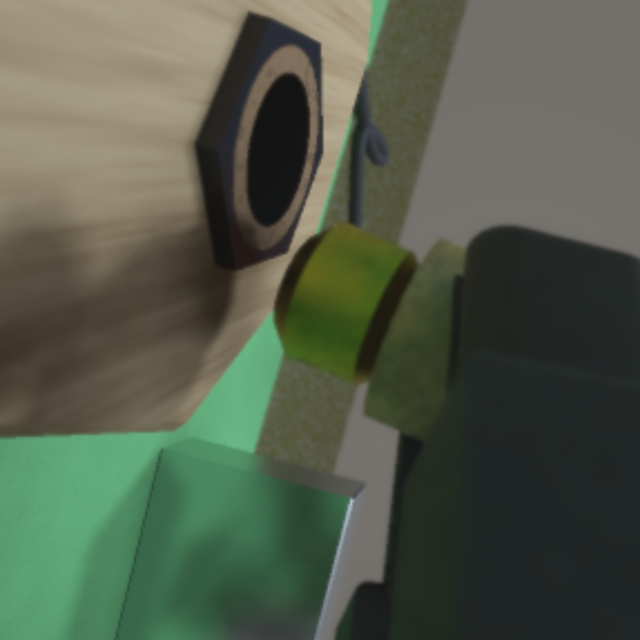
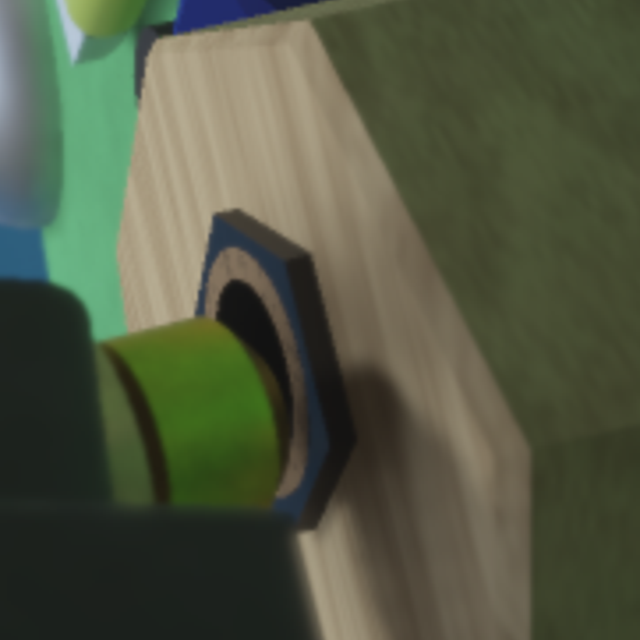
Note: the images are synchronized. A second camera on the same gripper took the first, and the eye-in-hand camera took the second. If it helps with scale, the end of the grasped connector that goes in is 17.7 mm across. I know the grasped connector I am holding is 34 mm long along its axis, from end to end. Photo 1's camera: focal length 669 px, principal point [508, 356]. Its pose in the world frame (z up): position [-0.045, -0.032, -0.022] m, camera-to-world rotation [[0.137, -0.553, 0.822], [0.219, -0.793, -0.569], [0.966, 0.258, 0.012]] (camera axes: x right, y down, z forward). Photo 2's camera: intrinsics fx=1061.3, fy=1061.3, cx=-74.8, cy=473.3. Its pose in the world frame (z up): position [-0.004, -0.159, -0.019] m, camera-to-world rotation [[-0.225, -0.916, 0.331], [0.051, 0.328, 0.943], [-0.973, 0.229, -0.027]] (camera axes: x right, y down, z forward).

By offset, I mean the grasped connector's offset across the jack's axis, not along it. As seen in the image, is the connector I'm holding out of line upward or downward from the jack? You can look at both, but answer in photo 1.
downward

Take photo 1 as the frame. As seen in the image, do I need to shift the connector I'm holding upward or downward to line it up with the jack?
upward

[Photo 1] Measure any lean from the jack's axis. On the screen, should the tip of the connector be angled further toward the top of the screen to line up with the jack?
No

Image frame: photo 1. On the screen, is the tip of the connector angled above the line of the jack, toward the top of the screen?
Yes
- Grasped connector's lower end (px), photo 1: [299, 282]
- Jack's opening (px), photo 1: [280, 152]
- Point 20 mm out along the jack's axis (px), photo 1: [441, 195]
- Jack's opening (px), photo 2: [252, 373]
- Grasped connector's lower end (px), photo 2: [247, 414]
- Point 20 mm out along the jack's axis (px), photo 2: [48, 421]
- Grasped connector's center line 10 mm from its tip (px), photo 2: [135, 445]
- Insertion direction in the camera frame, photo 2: [0.97, -0.23, 0.03]
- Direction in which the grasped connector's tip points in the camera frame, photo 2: [0.95, -0.26, 0.17]
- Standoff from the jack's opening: 6.1 mm
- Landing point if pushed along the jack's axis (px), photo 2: [319, 398]
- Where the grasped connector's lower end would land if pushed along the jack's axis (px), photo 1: [250, 269]
